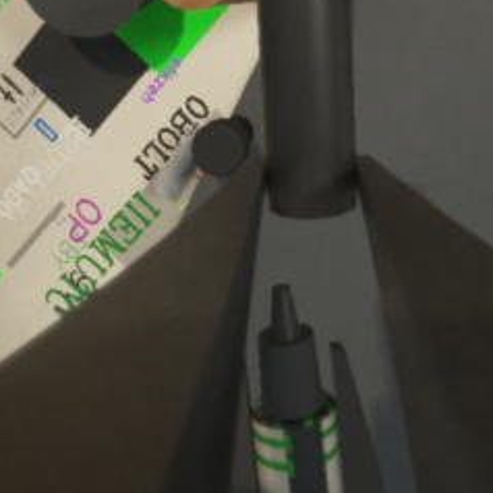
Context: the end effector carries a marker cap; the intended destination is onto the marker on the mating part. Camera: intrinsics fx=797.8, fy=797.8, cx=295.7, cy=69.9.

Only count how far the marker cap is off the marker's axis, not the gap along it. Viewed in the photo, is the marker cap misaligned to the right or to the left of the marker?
Right

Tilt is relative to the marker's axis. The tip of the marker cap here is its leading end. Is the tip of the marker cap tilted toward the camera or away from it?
away

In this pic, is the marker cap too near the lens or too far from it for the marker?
Too far

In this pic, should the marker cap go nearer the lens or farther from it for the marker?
Nearer

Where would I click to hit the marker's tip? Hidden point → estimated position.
[280, 287]

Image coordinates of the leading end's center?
[311, 205]

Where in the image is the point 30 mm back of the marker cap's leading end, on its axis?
[305, 36]

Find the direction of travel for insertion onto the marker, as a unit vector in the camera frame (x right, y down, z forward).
[0.10, 0.99, 0.09]

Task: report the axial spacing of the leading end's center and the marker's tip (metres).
0.0124 m

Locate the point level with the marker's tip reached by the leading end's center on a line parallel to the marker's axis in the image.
[318, 272]
